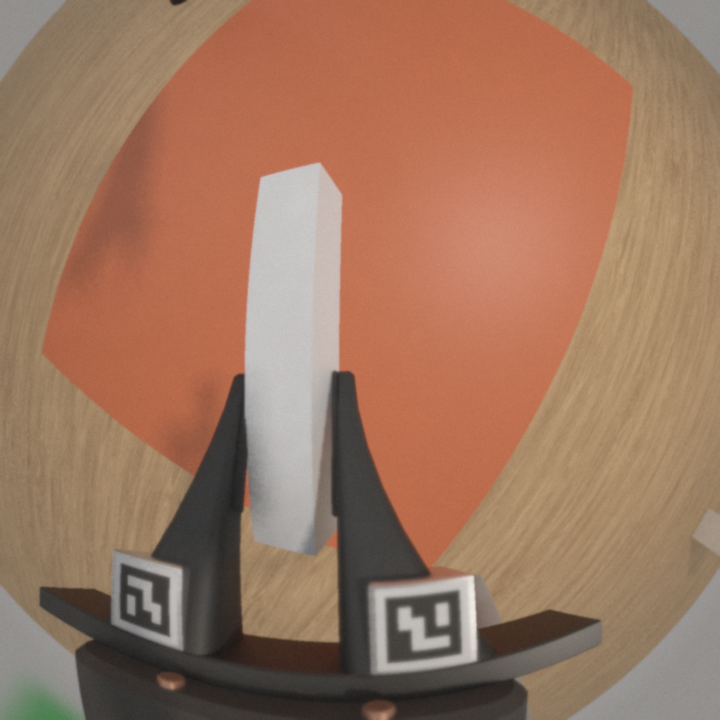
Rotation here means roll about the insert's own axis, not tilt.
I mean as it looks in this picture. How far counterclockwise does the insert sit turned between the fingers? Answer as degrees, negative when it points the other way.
16
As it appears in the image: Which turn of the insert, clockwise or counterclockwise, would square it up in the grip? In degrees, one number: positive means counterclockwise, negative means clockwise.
-16
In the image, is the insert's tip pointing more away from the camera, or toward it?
Away
